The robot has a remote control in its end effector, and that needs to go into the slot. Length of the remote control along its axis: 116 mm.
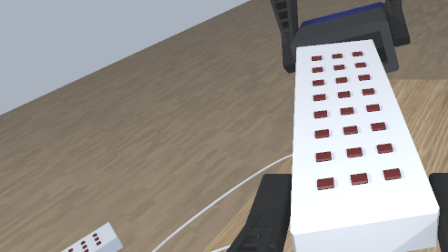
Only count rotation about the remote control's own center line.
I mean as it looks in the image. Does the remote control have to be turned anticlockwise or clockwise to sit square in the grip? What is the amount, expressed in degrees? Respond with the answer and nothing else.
clockwise, 3°
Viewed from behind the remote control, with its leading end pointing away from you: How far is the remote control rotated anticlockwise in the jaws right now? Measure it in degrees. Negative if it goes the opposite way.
+3
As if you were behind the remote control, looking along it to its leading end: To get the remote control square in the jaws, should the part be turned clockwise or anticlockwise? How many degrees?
clockwise, 3°
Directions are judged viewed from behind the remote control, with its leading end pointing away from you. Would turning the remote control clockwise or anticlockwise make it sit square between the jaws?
clockwise
